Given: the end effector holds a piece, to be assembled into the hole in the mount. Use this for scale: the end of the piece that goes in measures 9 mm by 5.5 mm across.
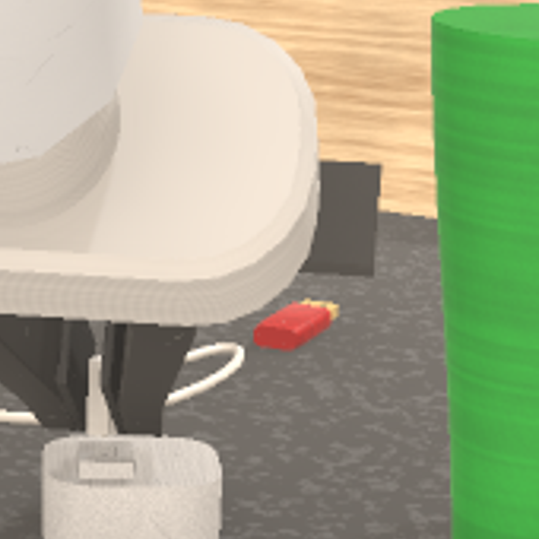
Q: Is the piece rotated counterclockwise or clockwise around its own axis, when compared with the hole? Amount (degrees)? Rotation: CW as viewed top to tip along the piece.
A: Hard to tell from this view: probably between 65 degrees clockwise and 23 degrees clockwise. I'd look again from closer, or from another side.

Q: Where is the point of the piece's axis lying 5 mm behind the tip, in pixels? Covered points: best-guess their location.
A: (105,413)

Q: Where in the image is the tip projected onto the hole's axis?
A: (106,438)

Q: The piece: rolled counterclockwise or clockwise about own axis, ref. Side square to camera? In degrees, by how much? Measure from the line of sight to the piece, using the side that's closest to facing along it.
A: Unclear from this view: probably between 62 degrees clockwise and 20 degrees clockwise. I'd look again from closer, or from another side.

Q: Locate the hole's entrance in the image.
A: (105,451)

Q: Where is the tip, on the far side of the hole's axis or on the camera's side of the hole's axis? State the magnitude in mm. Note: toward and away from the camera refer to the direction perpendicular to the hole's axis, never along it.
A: Unclear from this view: somewhere between 2.0 mm to the camera's side and 9.0 mm to the far side. A closer look or another angle would help.

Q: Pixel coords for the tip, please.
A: (105,433)

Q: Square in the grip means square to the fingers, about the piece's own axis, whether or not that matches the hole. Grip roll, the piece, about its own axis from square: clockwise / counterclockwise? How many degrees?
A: Can't tell exactly from this view: probably between 50 degrees clockwise and 9 degrees clockwise. A closer look or another angle would help.

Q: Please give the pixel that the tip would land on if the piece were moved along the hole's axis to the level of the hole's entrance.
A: (104,446)

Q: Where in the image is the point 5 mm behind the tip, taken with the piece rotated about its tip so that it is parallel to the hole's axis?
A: (105,414)

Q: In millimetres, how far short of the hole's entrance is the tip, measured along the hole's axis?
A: 3.4 mm

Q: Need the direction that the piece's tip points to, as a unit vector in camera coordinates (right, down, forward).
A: [-0.02, 0.98, 0.18]
